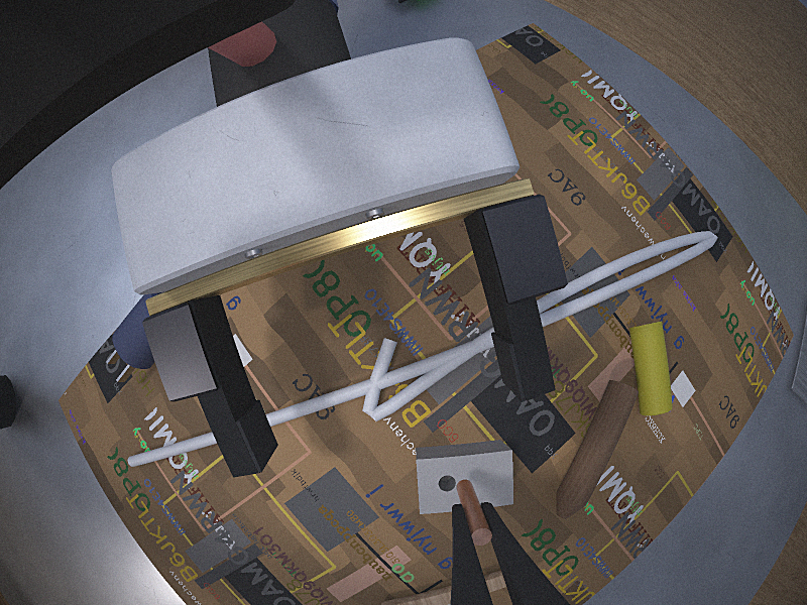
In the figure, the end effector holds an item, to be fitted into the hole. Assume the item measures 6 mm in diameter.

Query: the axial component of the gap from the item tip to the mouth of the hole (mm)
17.7
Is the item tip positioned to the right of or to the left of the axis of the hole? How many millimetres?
5.9 mm right
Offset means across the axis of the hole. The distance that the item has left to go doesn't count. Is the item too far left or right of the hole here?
right
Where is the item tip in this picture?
[464, 486]
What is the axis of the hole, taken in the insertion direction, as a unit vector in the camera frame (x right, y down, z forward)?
[0.03, 0.16, 0.99]
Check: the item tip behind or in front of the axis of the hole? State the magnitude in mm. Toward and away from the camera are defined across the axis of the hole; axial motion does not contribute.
2.5 mm in front
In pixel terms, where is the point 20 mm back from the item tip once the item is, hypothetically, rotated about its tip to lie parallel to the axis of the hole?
[472, 505]
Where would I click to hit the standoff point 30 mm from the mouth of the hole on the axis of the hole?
[454, 509]
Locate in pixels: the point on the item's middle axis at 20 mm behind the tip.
[472, 511]
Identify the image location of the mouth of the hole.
[447, 483]
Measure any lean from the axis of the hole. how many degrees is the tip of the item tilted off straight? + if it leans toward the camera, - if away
+5.7°
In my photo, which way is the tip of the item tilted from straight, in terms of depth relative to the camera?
Toward the camera
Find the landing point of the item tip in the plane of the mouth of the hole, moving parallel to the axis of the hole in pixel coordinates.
[458, 473]
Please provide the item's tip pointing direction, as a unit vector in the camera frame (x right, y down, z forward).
[0.02, 0.06, 1.00]
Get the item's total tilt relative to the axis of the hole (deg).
5.8
